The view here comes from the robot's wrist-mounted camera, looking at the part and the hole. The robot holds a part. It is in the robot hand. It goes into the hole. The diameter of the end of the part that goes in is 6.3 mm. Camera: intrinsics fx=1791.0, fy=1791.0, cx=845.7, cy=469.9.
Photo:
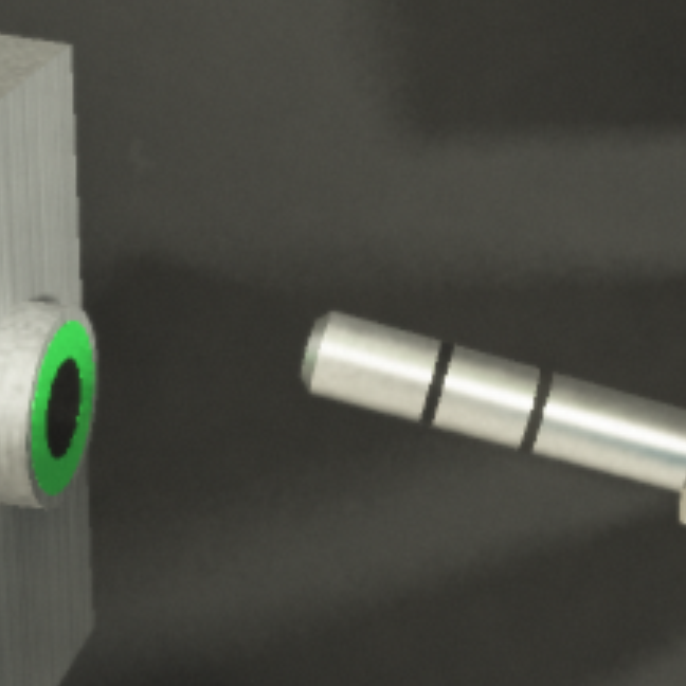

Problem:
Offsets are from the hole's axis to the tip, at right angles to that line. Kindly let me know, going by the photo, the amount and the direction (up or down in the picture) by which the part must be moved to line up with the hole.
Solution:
Down, 6.4 mm

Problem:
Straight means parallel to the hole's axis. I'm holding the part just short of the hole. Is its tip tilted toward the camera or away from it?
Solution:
Toward the camera.

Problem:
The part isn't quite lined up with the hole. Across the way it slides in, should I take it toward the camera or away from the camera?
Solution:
toward

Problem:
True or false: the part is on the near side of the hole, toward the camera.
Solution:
False

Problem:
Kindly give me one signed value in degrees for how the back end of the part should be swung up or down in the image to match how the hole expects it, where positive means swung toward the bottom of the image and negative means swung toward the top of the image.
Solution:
-8.1°

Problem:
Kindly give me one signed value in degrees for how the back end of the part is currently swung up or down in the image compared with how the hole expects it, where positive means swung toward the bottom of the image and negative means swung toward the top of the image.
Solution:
+8.1°

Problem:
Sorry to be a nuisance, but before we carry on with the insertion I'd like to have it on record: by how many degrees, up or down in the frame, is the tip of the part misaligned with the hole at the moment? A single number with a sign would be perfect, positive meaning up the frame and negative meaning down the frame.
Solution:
+8.1°
